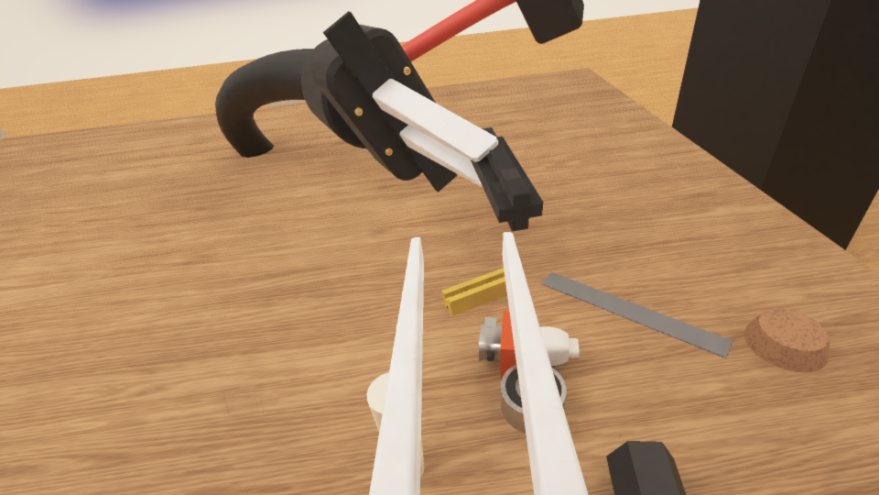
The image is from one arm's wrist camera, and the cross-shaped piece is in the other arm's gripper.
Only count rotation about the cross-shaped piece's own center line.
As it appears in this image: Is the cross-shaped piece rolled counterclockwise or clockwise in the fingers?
clockwise
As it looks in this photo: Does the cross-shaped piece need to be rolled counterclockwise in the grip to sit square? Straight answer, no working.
yes
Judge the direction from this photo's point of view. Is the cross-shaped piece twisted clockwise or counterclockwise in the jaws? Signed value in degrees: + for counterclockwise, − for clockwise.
-25
